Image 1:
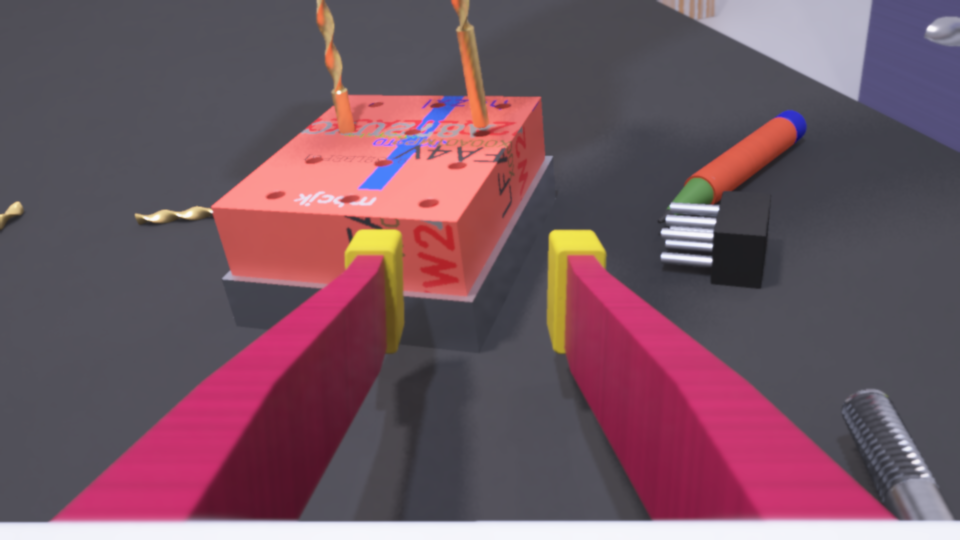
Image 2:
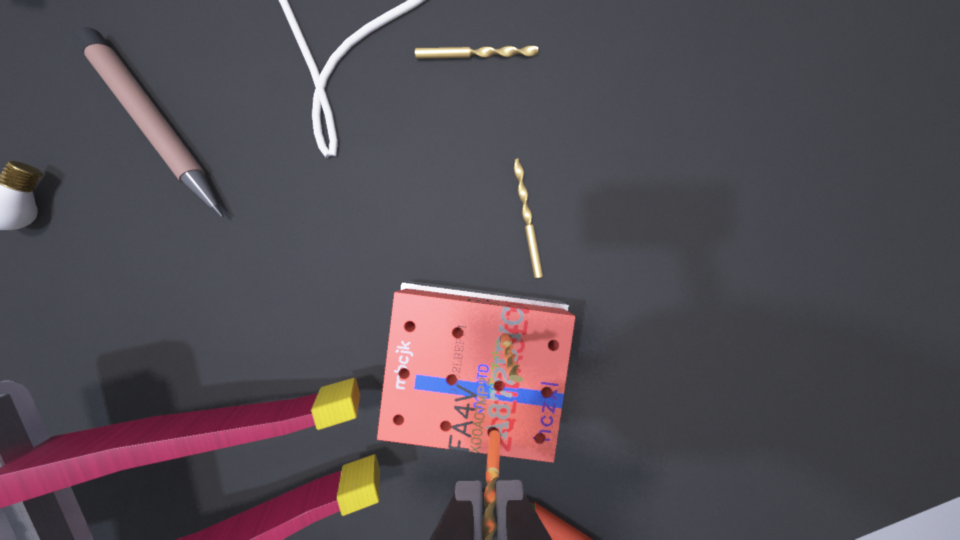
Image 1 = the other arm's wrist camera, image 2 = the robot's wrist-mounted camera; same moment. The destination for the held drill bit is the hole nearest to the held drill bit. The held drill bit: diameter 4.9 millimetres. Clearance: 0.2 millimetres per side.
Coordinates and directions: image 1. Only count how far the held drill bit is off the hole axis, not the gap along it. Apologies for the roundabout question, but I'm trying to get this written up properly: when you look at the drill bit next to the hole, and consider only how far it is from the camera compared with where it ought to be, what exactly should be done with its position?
Move it closer to the camera
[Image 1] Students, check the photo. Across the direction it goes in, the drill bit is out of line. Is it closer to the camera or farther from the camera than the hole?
Farther
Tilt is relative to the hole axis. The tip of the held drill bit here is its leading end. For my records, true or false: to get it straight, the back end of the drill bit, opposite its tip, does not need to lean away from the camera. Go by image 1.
False
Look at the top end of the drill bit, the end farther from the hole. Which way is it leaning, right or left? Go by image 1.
Left
